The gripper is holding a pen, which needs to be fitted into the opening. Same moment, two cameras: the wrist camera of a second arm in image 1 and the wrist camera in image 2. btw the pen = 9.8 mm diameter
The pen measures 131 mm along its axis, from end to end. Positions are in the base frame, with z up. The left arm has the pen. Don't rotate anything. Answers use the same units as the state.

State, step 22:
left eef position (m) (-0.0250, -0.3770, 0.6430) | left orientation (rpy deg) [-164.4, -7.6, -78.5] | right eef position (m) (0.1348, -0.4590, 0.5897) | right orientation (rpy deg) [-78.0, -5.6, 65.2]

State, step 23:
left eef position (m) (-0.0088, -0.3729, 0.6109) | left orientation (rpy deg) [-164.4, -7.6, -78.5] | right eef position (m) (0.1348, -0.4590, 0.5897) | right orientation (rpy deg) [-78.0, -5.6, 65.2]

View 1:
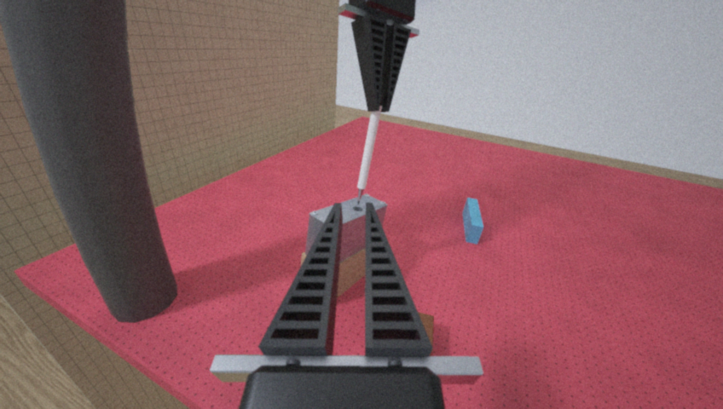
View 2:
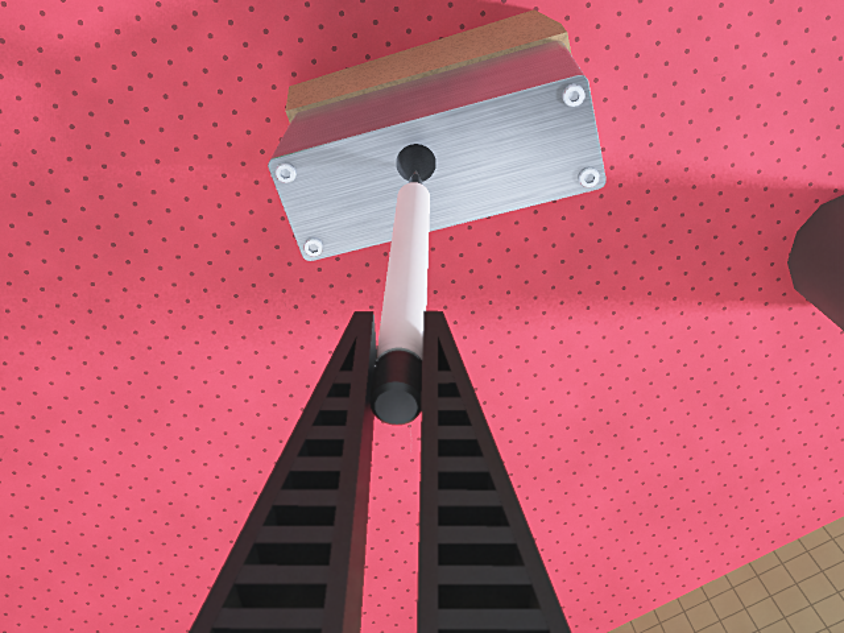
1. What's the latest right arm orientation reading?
[-78.0, -5.6, 65.2]
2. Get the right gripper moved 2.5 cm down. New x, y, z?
(0.1348, -0.4590, 0.5647)
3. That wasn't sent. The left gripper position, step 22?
(-0.0250, -0.3770, 0.6430)
